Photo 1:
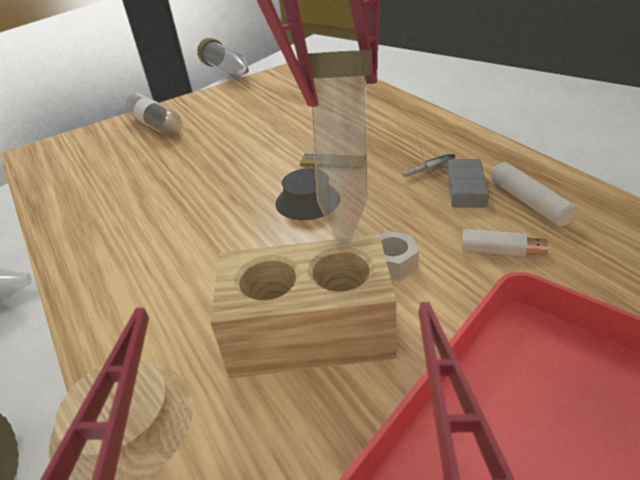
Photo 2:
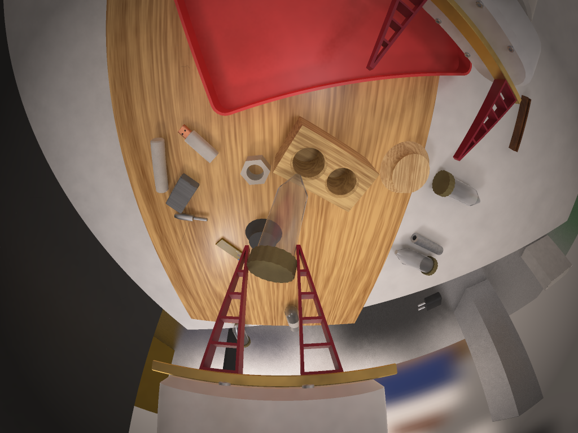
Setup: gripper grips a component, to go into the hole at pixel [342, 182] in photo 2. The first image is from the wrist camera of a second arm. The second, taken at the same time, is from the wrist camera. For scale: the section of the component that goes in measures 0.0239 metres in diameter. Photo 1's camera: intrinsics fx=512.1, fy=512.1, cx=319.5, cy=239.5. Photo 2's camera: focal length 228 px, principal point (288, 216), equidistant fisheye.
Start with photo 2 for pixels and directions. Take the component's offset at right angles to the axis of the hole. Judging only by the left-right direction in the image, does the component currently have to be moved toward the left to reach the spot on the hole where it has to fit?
No
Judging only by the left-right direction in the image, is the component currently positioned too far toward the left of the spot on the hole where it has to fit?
Yes
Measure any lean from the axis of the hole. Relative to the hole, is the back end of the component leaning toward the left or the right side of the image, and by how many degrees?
Toward the left side, 17 degrees
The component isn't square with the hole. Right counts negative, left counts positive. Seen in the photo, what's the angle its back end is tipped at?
17°
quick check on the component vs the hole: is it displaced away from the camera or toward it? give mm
toward the camera, 20 mm
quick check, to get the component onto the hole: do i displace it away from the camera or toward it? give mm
away from the camera, 20 mm
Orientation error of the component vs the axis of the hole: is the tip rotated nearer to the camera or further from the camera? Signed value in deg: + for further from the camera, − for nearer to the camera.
-11
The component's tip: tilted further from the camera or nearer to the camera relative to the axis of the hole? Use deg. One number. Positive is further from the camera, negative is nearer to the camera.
-11
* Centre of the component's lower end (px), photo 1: (344, 242)
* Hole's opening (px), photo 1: (267, 276)
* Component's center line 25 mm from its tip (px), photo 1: (342, 192)
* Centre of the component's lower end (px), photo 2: (297, 176)
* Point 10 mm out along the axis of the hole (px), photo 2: (344, 188)
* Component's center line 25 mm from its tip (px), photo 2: (291, 198)
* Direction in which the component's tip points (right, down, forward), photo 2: [0.21, -0.77, 0.60]
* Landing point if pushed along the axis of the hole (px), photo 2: (297, 174)
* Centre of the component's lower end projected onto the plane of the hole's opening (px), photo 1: (344, 249)
